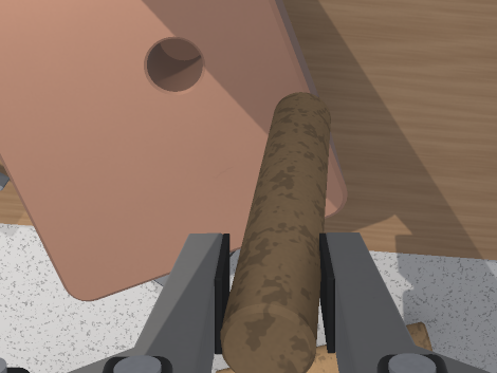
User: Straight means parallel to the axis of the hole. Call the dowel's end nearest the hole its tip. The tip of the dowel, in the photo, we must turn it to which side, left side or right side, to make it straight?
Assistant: left

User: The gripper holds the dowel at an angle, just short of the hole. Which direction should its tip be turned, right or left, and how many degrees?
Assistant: Left, 8 degrees

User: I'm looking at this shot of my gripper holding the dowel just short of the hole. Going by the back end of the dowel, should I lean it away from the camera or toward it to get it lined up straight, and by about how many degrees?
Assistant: Toward the camera, 3°

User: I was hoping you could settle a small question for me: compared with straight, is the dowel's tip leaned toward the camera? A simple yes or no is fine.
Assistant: Yes

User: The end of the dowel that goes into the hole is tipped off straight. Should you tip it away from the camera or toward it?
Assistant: away

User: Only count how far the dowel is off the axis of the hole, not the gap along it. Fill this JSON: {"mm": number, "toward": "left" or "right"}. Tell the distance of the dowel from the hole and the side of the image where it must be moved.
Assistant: {"mm": 30.9, "toward": "left"}

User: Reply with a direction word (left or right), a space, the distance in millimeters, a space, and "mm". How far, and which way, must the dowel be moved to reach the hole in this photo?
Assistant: left 30.9 mm

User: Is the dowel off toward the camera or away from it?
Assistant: away

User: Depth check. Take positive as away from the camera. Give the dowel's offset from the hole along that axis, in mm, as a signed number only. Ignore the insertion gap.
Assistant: +7.4
